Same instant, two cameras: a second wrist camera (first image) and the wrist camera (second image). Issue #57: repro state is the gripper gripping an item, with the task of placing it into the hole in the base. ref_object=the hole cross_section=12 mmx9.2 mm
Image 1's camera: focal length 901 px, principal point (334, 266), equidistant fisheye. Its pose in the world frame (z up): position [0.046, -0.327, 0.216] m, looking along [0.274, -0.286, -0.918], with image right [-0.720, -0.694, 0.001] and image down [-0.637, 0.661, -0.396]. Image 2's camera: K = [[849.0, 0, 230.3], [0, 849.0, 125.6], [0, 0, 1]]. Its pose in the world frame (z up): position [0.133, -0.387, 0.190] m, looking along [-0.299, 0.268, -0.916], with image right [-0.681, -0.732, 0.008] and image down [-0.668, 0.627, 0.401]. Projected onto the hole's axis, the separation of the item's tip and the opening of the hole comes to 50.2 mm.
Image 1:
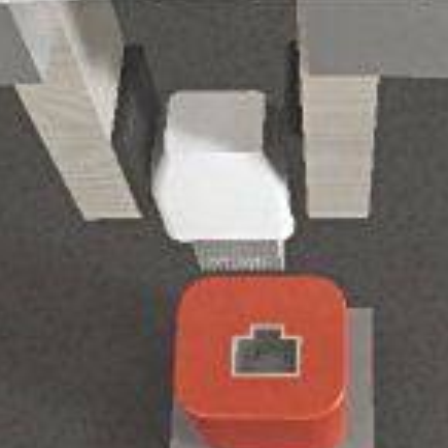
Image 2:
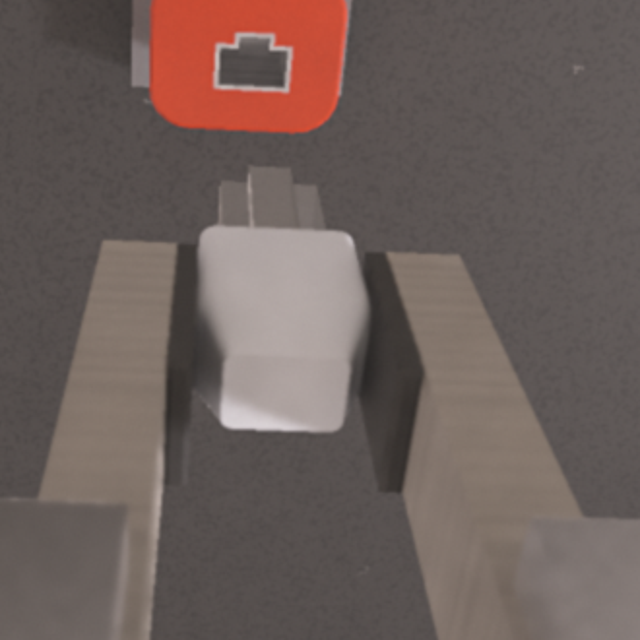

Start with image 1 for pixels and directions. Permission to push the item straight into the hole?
Yes. It's lined up and straight, so slide it straight in.
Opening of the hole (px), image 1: (266, 356)
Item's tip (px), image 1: (242, 248)
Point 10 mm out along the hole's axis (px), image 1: (262, 339)
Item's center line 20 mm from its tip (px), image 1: (227, 181)
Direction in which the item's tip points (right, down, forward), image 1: [0.00, 0.40, 0.92]
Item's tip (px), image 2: (266, 206)
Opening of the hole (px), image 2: (252, 67)
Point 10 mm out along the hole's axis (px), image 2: (254, 88)
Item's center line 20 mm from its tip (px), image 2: (275, 301)
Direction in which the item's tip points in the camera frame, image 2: [-0.01, -0.40, 0.92]
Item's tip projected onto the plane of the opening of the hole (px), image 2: (253, 68)
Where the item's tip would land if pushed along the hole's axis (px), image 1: (266, 356)
